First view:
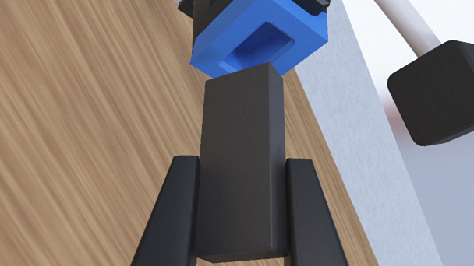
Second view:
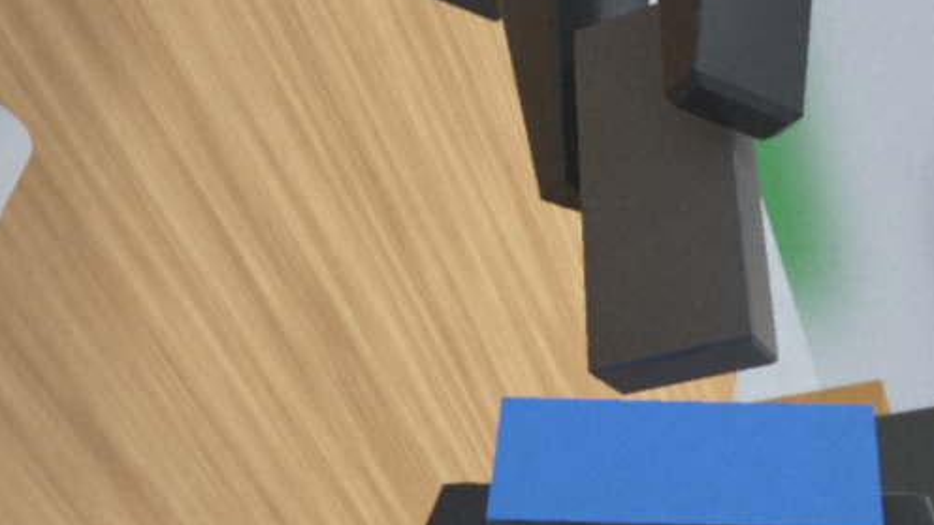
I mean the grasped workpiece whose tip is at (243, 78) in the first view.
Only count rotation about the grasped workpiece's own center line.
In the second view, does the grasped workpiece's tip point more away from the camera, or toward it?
toward

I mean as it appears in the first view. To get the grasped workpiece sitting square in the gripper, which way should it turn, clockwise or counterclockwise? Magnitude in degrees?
clockwise, 29.1 degrees

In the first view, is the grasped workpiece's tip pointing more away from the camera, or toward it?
away
